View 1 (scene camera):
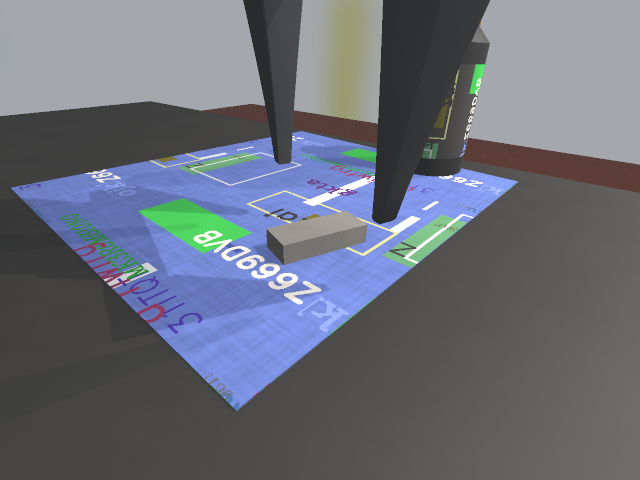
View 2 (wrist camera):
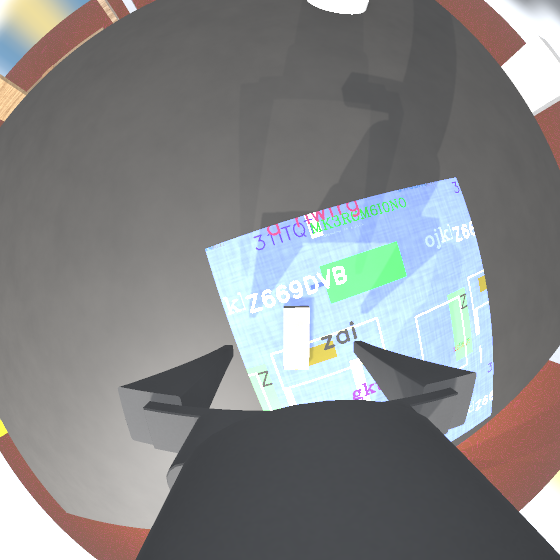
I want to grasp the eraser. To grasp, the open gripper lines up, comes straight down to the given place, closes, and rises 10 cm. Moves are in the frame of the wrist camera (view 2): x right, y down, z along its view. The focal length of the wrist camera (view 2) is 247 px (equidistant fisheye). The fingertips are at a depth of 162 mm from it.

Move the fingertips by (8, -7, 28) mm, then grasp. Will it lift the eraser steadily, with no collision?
Yes.

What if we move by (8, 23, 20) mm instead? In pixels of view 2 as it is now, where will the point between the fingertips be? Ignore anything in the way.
(303, 370)

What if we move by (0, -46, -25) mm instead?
(296, 282)

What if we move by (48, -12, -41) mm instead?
(386, 345)

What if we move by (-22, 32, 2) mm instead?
(263, 390)
